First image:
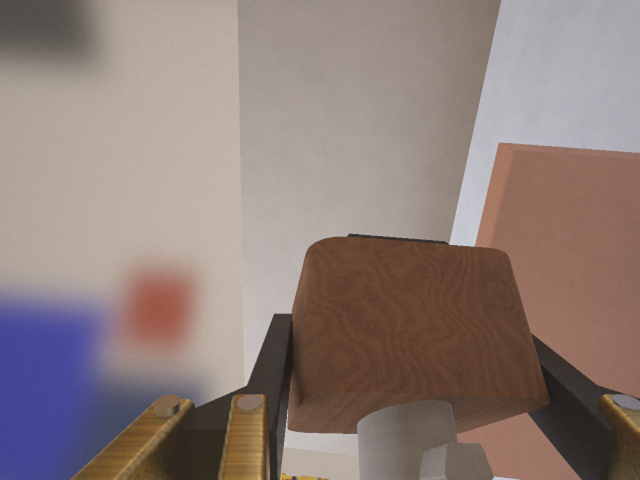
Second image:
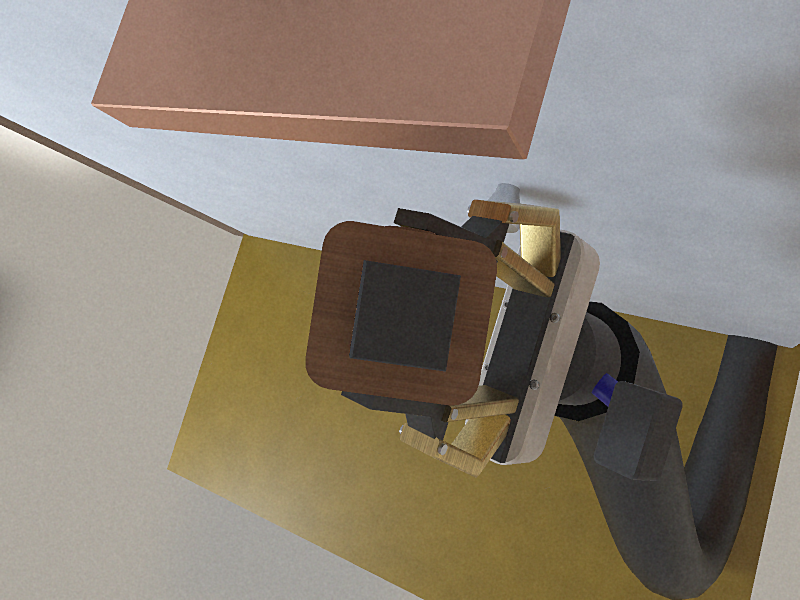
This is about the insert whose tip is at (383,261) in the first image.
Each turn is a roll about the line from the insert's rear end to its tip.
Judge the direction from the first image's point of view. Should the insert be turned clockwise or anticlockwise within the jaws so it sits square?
anticlockwise
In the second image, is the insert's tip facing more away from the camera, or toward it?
toward
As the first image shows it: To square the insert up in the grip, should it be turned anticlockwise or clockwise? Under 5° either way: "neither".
anticlockwise
